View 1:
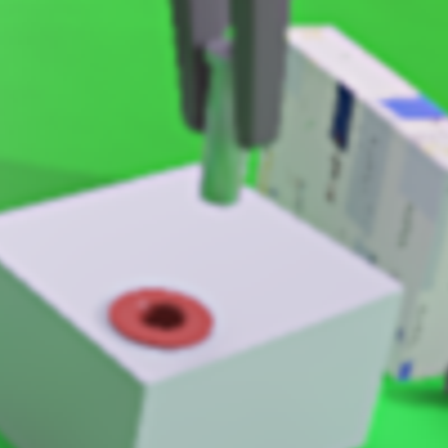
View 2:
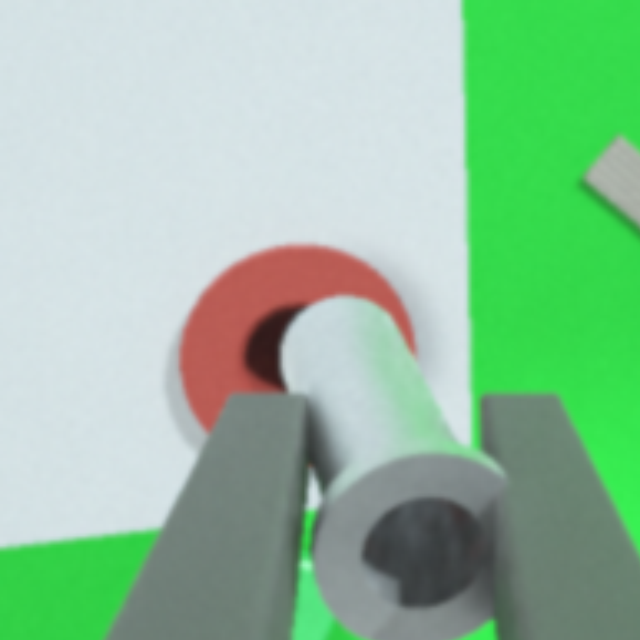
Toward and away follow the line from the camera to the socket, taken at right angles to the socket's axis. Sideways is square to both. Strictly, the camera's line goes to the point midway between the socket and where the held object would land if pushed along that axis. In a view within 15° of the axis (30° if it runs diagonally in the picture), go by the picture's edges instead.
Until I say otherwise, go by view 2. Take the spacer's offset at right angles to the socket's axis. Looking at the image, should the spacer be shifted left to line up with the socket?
Yes
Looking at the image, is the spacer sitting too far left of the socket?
No
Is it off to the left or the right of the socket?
right
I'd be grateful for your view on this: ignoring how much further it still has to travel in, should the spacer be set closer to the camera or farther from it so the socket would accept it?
farther
